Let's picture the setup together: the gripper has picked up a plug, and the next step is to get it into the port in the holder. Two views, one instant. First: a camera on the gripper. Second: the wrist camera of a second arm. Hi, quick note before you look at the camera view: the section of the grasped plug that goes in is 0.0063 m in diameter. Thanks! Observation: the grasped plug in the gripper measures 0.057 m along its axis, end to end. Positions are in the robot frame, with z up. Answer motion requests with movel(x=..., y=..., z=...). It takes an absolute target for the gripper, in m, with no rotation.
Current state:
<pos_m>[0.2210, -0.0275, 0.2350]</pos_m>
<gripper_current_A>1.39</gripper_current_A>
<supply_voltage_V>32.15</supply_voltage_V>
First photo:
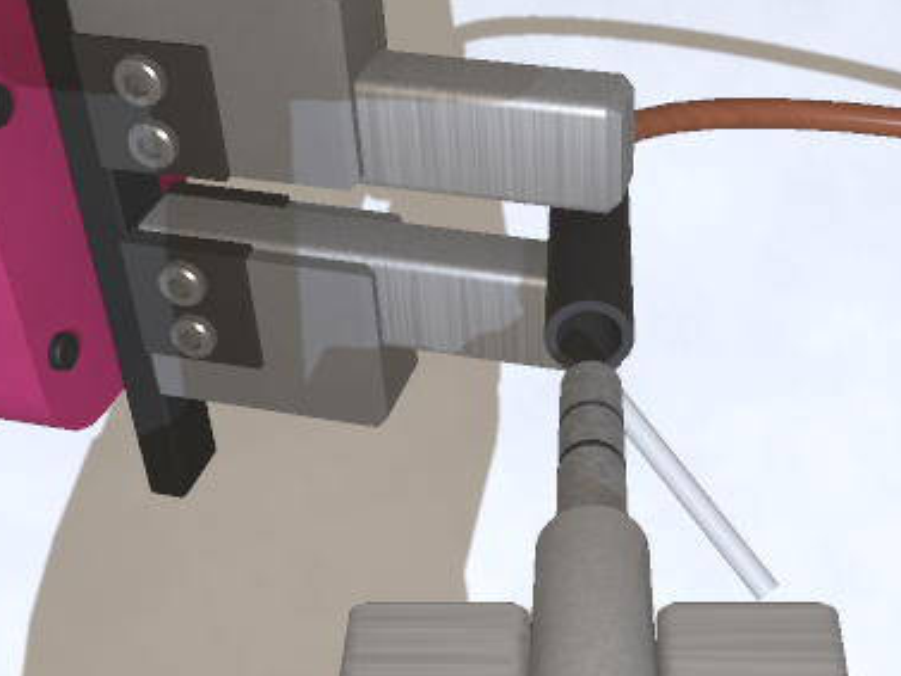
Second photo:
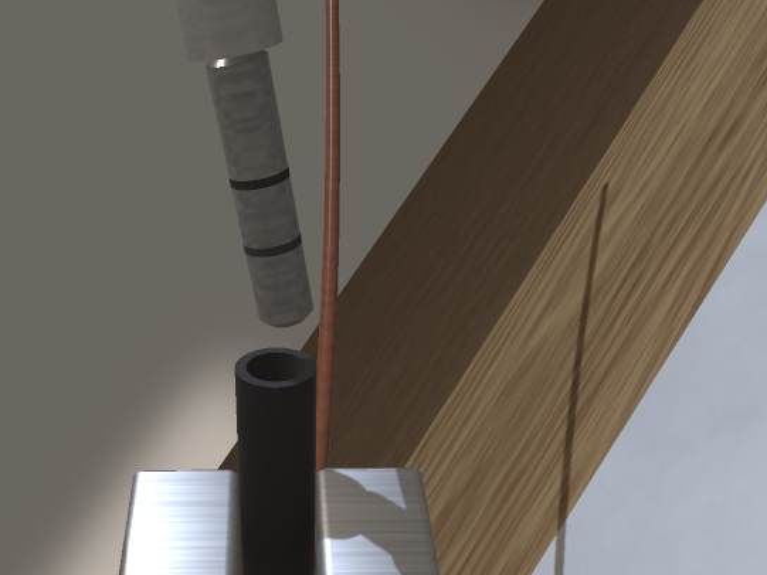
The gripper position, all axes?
[0.2210, -0.0275, 0.2350]
